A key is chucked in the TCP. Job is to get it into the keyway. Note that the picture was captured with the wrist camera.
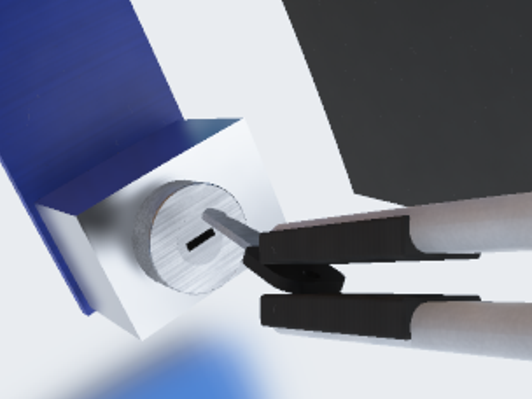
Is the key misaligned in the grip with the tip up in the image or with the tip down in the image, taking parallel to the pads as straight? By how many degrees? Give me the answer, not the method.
Up, 26°

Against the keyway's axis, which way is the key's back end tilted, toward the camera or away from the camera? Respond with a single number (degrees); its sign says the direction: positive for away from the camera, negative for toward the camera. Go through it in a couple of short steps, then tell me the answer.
Tip at (210, 211)
30 mm back along its center line: (276, 257)
If it were straight, that would be at (276, 226)
The difference has a component of 10.2 px away from the camera
At about 3.48 px/mm, that's 10.2 / 3.48 = 2.9 mm
Its back end leans asin(2.9 / 30) = 6° that way, so its tip points toward the camera
So: 6

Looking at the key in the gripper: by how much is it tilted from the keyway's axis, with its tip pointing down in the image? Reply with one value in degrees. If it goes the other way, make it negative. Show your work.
Tip at (210, 211)
30 mm back along its center line: (276, 257)
If it were straight, that would be at (276, 226)
The difference has a component of 29.9 px down in the image
At about 4.34 px/mm, that's 29.9 / 4.34 = 6.9 mm
Its back end leans asin(6.9 / 30) = 13° that way, so its tip points up in the image
So: -13

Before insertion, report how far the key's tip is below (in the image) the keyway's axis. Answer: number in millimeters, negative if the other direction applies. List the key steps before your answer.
Tip at (210, 211), keyway at (200, 239)
Gap along the axis ≈ 8.8 mm
Pushed straight in, it lands at (194, 208)
Its miss has a component of 28.4 px up in the image
Scale that way ≈ 3.59 px/mm
Offset = 28.4 / 3.59 = 7.9 mm
So: -7.9

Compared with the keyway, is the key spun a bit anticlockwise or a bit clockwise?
clockwise

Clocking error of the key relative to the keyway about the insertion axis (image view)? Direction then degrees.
CW 33 deg

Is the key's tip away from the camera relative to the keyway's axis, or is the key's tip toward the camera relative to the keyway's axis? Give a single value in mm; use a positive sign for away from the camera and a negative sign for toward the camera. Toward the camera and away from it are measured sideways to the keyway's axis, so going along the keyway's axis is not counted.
-4.2

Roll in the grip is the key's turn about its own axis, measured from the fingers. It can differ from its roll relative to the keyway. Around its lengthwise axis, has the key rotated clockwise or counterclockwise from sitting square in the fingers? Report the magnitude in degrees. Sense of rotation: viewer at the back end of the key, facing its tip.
0°
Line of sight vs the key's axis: 38°
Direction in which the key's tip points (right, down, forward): [-0.48, -0.44, 0.76]
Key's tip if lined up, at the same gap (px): (216, 243)
